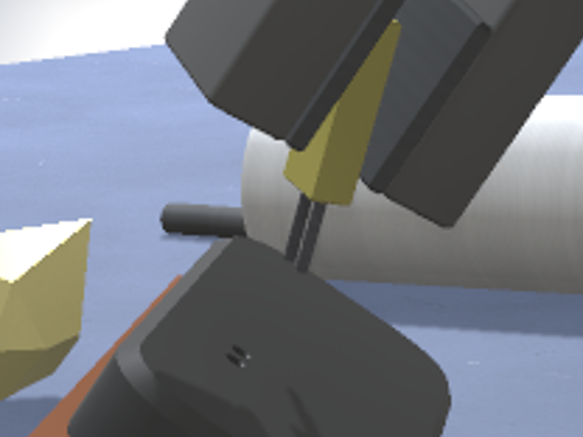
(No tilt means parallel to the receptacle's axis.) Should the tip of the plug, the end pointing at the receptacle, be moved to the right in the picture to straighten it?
No
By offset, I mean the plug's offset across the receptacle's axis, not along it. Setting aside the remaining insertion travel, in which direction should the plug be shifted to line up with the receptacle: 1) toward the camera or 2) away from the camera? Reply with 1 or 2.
1
